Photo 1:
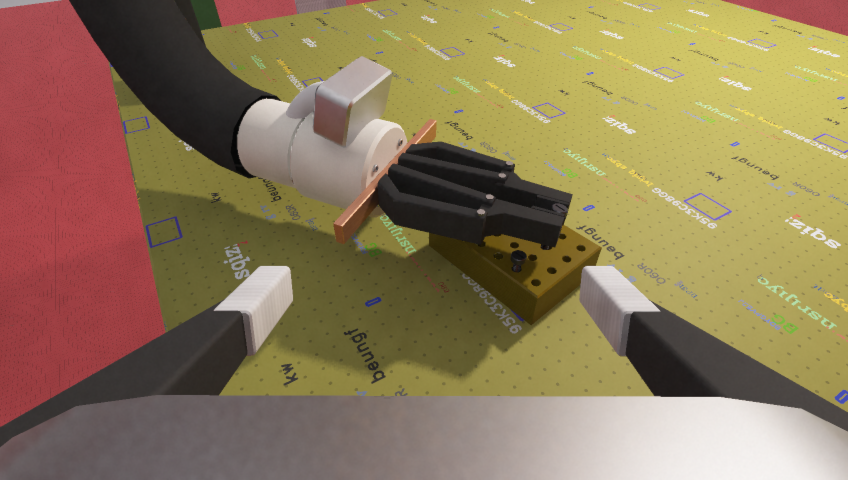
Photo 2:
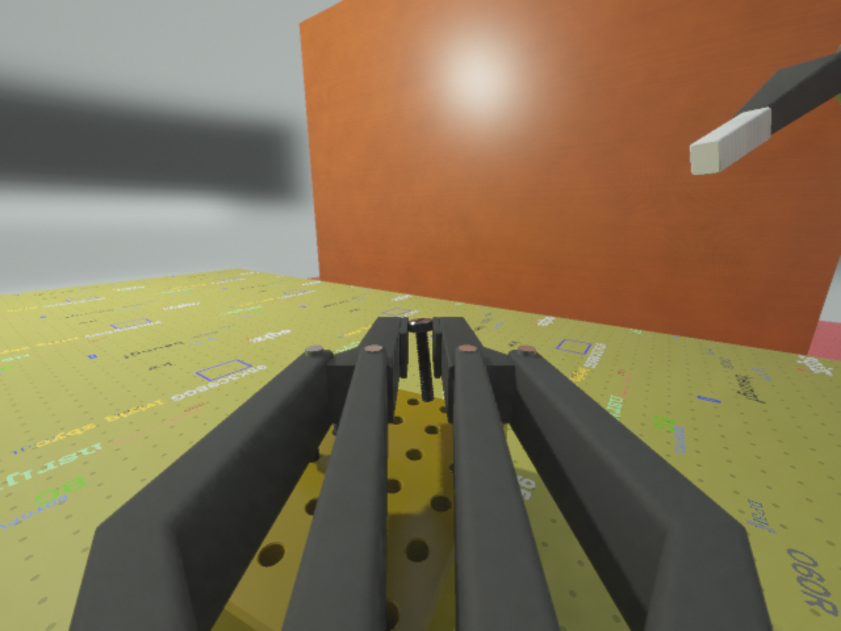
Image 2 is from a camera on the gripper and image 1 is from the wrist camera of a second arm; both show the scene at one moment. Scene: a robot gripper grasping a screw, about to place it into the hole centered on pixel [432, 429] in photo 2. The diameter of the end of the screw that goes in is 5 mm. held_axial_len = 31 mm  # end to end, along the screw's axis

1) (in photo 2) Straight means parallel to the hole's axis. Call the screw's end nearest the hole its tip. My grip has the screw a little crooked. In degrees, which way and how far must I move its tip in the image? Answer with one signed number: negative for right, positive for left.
6°
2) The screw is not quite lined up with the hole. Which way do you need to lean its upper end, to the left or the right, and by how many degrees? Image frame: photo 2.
To the right, 6°
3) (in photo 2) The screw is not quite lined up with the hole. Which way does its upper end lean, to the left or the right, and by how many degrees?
To the left, 6°
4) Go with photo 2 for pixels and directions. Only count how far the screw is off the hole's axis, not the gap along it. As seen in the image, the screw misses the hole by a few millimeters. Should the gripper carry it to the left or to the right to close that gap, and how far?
To the right, 1.8 mm
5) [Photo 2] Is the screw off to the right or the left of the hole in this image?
The left
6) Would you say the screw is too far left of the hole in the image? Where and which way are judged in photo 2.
Yes
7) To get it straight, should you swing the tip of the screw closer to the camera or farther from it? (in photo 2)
farther
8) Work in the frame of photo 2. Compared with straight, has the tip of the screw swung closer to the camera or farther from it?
closer
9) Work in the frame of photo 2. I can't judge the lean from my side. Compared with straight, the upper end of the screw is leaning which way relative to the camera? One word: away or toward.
away
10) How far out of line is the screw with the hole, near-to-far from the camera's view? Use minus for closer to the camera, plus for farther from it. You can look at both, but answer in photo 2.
+5.5 mm
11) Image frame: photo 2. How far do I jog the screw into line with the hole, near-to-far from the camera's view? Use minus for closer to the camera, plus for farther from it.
-5.5 mm
